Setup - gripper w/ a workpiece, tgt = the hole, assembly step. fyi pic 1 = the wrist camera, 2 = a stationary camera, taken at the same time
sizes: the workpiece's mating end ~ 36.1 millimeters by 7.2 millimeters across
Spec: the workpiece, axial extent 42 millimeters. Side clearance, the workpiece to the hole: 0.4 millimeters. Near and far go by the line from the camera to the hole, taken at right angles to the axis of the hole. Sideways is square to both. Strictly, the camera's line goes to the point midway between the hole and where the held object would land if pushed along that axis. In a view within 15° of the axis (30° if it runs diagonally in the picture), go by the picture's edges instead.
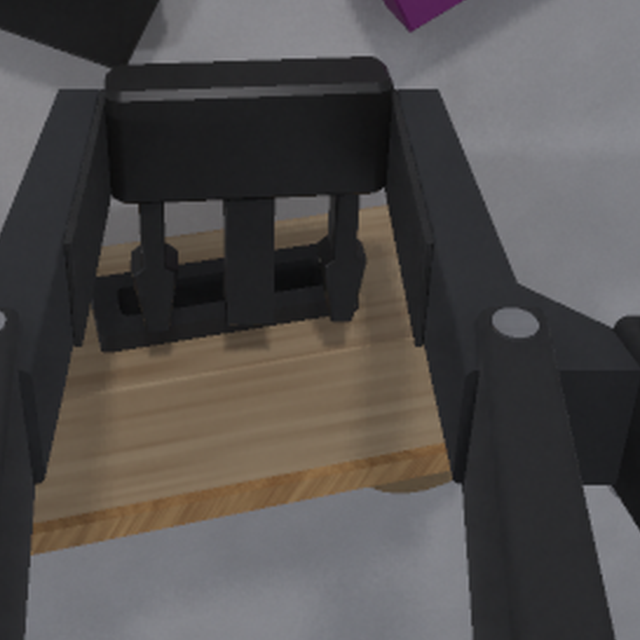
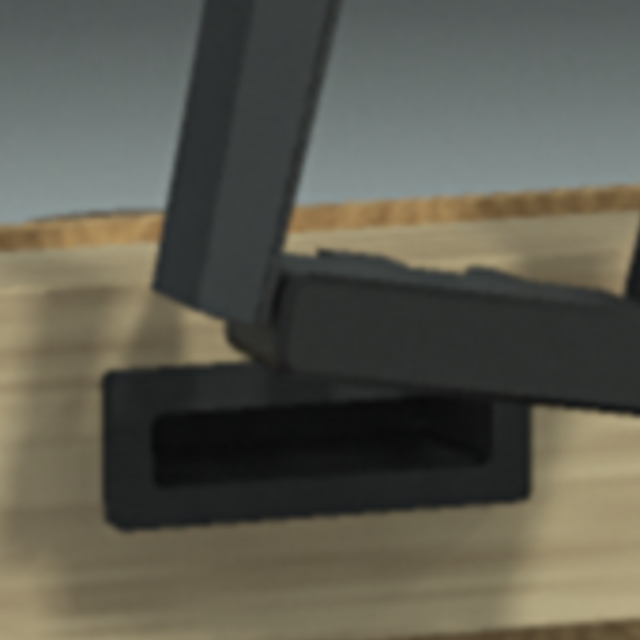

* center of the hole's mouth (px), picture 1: [223, 286]
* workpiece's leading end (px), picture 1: [248, 312]
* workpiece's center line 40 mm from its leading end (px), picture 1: [248, 88]
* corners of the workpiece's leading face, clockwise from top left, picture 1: [145, 302], [346, 292], [353, 321], [145, 331]
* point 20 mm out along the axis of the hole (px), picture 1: [221, 190]
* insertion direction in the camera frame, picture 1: [0.00, 0.86, 0.50]
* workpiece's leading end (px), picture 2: [343, 285]
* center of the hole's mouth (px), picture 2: [323, 439]
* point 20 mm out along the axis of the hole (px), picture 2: [384, 472]
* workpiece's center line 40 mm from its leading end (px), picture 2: [474, 343]
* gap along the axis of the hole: 7.7 mm
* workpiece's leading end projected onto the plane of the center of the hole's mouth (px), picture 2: [320, 275]
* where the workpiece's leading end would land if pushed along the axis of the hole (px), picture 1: [248, 349]
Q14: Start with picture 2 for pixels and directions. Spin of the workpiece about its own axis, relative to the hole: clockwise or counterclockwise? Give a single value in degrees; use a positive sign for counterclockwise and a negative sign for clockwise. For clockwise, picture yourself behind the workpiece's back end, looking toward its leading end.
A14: -10.0
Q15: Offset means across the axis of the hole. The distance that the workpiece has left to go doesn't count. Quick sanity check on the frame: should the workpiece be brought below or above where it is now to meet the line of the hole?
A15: Below
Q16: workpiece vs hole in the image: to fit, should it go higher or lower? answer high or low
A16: low
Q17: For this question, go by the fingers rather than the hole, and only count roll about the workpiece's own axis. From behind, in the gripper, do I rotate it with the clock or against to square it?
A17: with
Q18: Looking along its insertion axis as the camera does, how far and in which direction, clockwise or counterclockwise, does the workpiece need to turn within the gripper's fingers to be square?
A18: It needs to turn 4.4° clockwise in the fingers.
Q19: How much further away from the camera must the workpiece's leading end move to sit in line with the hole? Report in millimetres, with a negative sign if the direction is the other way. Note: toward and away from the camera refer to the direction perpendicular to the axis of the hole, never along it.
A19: +8.3
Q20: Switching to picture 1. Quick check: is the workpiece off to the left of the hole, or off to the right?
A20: It's off to the right.
